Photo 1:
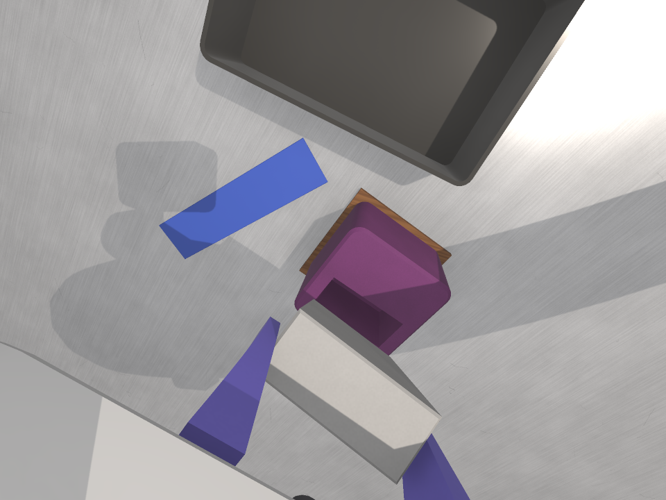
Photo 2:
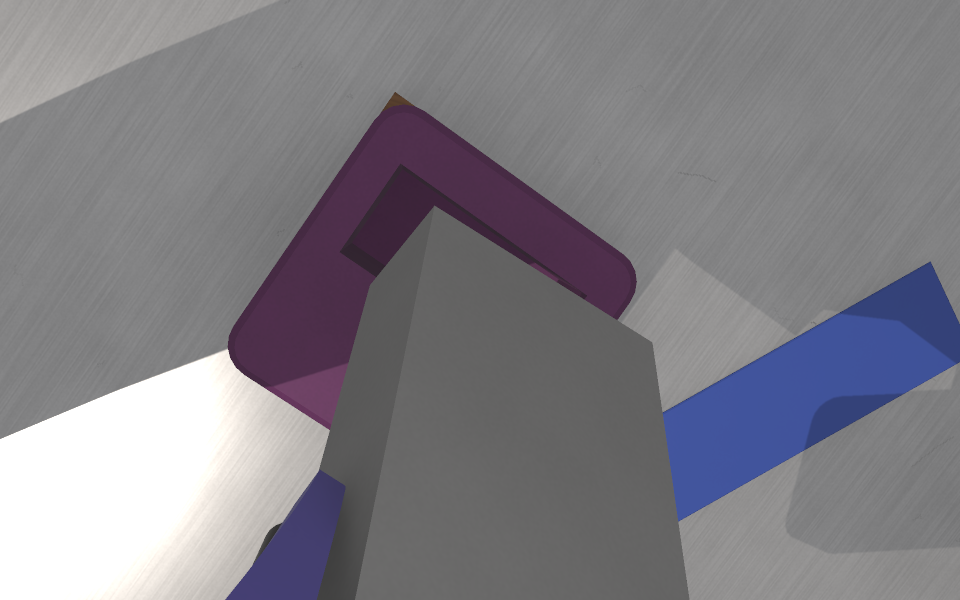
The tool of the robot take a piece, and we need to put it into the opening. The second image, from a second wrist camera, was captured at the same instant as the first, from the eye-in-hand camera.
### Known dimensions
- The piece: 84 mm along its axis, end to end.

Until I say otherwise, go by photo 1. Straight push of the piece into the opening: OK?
No. Tilt the piece's tail end 4 deg left and 32 deg away from the camera, pivoting on its leading end. Move the piece 7.7 mm right and 3.3 mm away from the camera. Then guide it straight in.
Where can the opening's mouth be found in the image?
(357,313)
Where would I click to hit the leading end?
(339,344)
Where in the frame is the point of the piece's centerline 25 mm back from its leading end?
(340,353)
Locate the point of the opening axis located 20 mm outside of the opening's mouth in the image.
(354,333)
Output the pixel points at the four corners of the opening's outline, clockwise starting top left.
(333,277), (403,324), (378,347), (312,303)
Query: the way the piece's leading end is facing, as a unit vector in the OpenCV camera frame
[-0.01, 0.11, 0.99]
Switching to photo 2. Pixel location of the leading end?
(513,311)
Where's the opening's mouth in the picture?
(465,274)
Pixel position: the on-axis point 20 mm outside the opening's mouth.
(471,282)
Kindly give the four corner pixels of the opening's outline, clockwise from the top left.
(400,163), (587,295), (527,380), (339,252)
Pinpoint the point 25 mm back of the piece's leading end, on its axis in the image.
(508,402)
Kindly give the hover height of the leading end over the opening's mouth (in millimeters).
35.1
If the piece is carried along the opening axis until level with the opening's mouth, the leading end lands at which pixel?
(495,291)
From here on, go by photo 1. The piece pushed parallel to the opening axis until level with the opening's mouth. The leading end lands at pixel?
(346,307)
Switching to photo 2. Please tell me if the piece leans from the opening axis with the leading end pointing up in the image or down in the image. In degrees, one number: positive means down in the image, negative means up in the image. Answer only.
-31
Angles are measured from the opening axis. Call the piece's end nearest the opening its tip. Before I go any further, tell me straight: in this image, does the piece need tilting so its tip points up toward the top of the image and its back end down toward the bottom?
No
